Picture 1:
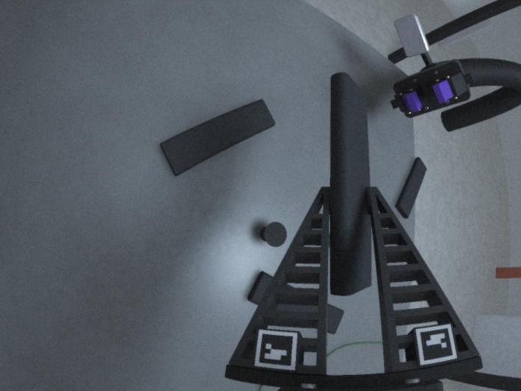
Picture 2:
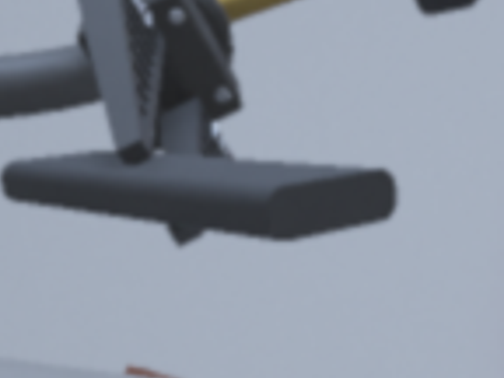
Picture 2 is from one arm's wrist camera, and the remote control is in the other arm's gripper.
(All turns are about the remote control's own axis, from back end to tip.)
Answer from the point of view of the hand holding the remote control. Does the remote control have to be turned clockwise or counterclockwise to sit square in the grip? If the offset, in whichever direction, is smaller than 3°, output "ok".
clockwise
